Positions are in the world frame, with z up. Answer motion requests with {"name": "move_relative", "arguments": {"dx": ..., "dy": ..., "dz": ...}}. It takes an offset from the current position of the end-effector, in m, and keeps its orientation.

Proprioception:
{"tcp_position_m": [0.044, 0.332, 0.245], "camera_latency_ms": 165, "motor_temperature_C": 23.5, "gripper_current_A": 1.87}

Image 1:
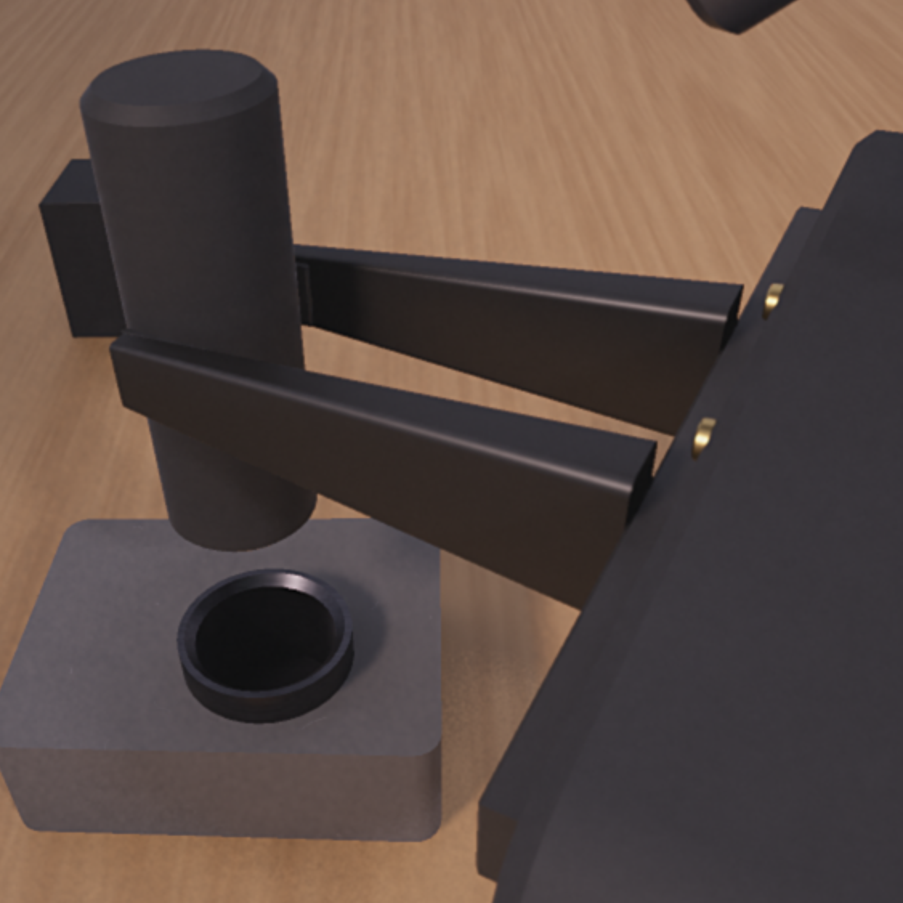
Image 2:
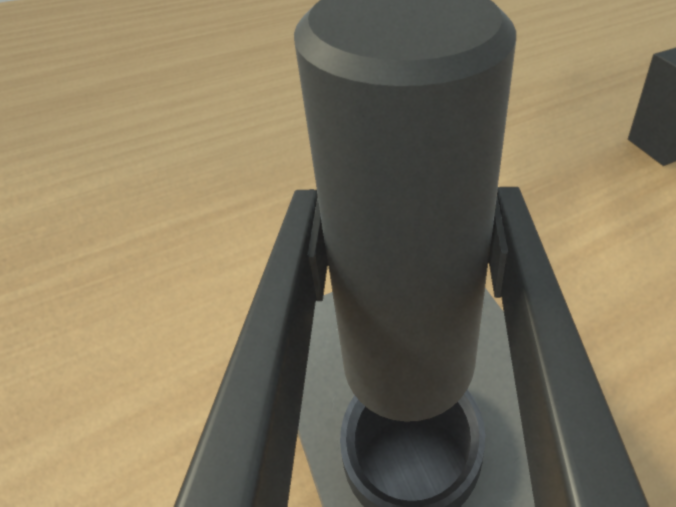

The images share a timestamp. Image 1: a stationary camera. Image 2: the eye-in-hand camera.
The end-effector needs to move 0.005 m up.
{"name": "move_relative", "arguments": {"dx": 0.000, "dy": 0.000, "dz": 0.005}}
